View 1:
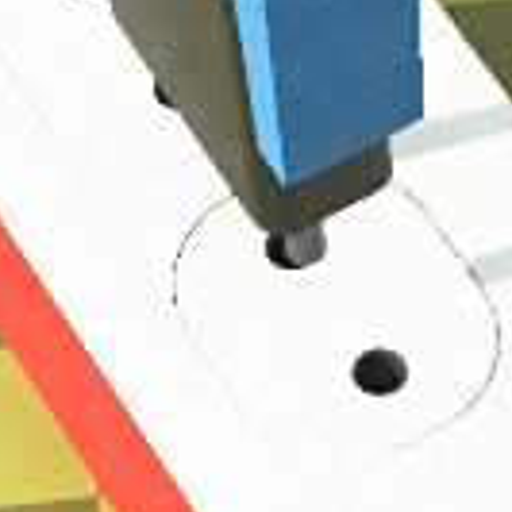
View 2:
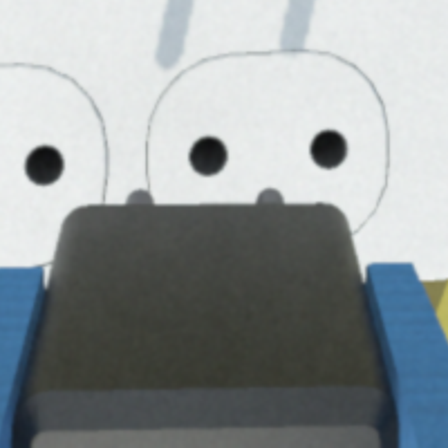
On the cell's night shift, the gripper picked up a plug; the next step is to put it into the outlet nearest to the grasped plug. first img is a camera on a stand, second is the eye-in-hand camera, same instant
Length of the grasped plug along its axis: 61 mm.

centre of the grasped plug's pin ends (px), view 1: (265, 190)
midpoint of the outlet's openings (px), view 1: (335, 308)
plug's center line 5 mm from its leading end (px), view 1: (261, 163)
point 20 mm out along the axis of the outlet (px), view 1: (332, 205)
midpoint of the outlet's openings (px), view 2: (269, 152)
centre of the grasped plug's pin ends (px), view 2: (205, 201)
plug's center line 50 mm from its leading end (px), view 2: (205, 418)
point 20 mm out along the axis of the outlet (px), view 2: (284, 205)
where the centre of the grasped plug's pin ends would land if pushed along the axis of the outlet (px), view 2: (201, 171)
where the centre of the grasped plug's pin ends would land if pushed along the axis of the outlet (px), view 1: (268, 248)
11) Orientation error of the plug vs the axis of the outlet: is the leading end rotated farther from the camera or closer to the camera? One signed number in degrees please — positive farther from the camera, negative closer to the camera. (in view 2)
-2
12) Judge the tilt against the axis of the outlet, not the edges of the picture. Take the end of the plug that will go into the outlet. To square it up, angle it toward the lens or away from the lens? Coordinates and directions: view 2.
Away from the lens
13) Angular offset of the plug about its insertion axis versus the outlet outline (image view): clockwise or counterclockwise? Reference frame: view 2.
clockwise
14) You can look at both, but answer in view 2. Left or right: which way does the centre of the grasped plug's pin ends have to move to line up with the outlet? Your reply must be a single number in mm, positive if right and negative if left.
11
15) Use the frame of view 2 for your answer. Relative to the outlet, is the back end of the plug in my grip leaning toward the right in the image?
No
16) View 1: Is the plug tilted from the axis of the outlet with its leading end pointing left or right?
right
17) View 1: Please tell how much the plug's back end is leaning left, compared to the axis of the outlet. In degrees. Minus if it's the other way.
3
